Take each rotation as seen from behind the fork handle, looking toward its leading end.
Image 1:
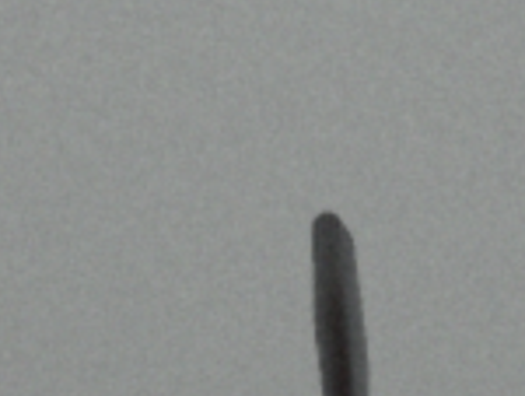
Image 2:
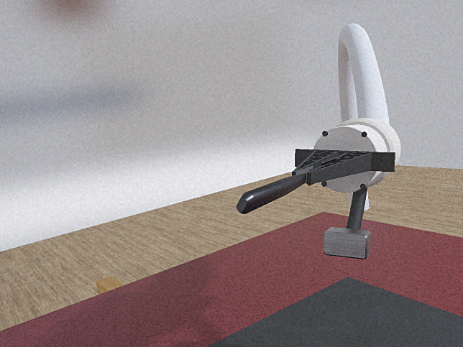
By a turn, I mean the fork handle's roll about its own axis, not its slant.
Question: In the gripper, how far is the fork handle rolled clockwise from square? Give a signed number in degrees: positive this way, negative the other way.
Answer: -30
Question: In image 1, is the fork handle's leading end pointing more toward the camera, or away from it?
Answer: Away
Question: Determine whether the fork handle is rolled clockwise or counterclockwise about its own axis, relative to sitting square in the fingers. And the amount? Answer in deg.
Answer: Counterclockwise, 30 deg
